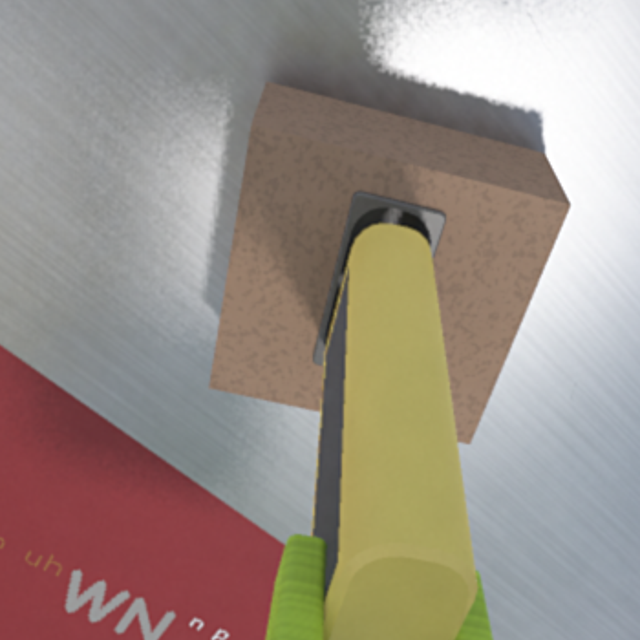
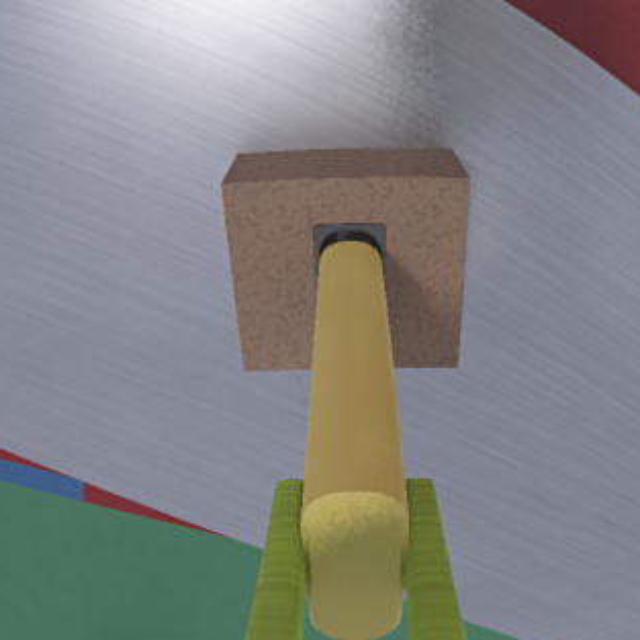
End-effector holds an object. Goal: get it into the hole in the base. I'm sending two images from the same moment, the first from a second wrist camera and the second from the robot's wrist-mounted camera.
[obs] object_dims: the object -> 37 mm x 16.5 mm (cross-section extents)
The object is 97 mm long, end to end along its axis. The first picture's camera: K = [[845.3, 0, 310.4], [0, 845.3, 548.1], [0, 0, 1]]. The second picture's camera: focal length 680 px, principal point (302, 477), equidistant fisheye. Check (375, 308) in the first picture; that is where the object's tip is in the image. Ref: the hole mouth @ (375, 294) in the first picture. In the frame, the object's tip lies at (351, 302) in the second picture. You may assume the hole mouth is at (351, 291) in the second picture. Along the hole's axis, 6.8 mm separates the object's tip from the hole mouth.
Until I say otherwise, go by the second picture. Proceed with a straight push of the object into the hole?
Yes. It's lined up and straight, so push it straight in.
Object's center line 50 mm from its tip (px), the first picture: (377, 443)
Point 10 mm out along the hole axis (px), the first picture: (375, 315)
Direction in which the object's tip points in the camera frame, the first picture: [0.05, -0.67, 0.74]
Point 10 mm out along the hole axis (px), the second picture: (351, 307)
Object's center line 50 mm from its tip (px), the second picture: (353, 408)
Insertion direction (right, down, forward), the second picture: [0.05, -0.67, 0.74]
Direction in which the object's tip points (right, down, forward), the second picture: [0.05, -0.67, 0.74]
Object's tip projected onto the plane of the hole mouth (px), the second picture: (351, 291)
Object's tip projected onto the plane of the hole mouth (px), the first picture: (375, 294)
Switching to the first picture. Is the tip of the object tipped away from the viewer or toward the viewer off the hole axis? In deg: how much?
0.0°
